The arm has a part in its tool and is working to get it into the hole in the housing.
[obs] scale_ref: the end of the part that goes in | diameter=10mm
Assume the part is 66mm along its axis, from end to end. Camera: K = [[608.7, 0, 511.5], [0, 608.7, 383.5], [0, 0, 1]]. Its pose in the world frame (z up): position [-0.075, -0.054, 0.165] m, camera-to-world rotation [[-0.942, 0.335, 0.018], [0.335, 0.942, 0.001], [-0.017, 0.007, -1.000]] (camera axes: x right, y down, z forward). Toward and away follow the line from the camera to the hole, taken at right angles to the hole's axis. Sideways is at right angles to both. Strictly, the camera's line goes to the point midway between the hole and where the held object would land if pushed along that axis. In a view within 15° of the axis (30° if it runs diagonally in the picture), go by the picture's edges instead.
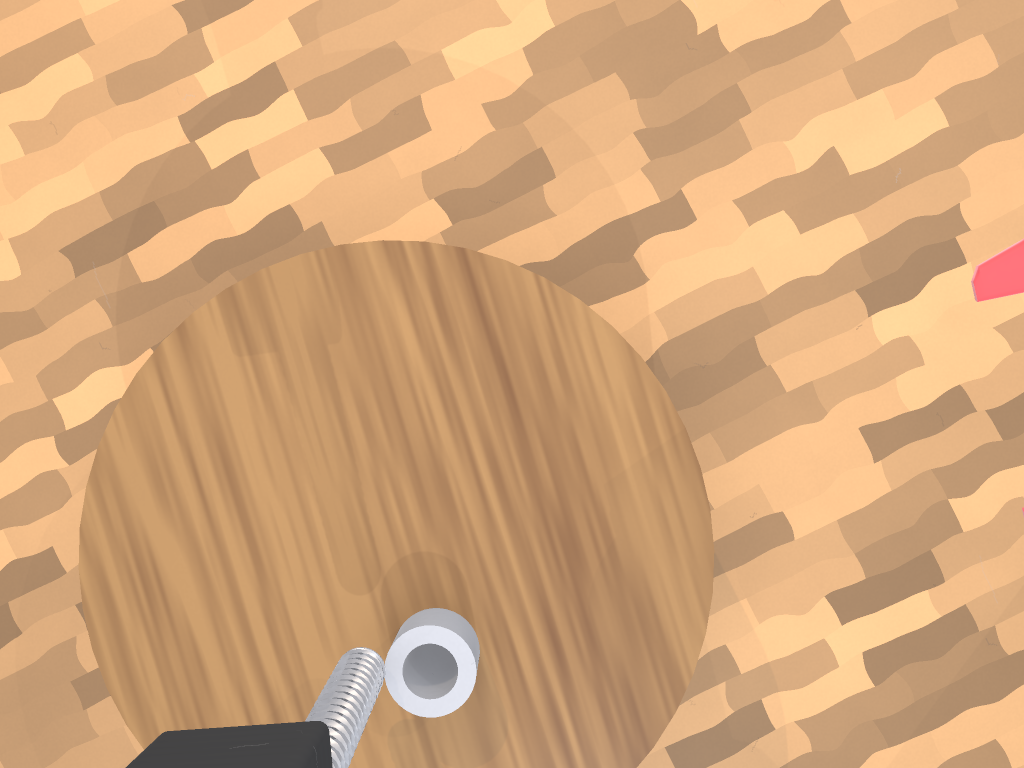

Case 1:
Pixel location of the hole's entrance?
x=430, y=671
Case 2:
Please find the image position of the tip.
x=362, y=669
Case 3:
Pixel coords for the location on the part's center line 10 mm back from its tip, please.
x=348, y=698
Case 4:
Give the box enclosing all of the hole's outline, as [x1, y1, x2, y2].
[402, 643, 457, 699]
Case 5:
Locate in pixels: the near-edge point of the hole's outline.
x=441, y=646
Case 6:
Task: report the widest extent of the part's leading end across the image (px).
48
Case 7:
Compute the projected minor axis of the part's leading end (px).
46
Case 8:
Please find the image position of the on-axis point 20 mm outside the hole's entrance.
x=412, y=727
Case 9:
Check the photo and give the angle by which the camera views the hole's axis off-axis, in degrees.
27
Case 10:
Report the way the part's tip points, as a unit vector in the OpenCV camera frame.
[0.01, -0.07, 1.00]
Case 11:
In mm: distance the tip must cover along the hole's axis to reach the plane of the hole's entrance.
2.5 mm
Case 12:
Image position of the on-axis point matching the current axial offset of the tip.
x=428, y=677
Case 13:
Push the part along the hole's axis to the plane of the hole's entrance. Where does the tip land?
x=365, y=663
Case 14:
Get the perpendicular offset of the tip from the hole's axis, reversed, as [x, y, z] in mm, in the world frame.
[-12.1, 5.8, 0.0]
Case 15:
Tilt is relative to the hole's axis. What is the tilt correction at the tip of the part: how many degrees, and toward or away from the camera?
3° away from the camera
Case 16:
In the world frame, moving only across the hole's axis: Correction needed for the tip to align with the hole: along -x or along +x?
-x
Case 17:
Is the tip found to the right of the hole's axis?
No
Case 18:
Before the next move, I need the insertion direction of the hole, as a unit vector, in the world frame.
[0.00, 0.00, -1.00]
